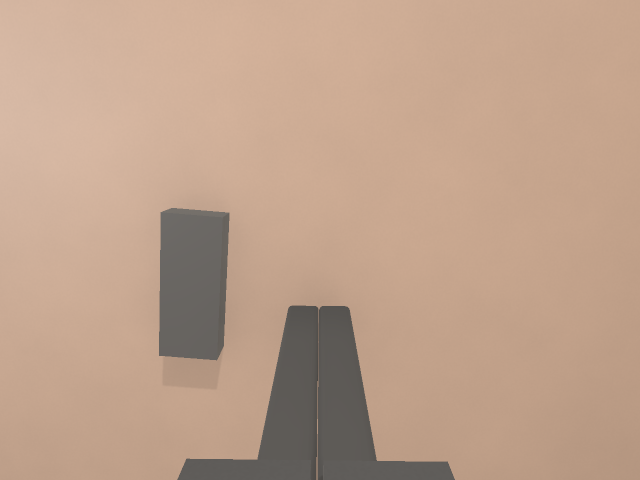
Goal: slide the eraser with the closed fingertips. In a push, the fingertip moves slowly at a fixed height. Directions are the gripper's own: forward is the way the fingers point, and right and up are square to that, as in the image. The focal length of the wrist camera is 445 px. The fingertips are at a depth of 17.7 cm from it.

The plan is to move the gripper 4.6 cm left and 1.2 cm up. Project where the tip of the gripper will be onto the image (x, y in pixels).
(202, 301)

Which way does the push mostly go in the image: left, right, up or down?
left

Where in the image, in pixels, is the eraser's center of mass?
(194, 283)

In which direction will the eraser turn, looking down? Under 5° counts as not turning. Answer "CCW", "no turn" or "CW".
CW
